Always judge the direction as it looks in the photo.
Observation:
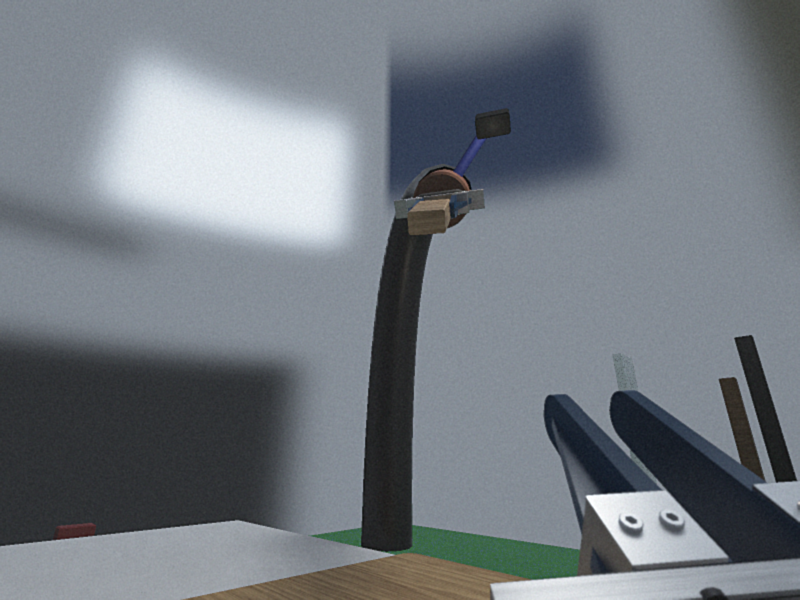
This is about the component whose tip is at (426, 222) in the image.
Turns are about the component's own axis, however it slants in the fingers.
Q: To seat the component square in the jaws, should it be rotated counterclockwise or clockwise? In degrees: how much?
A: 3° counterclockwise
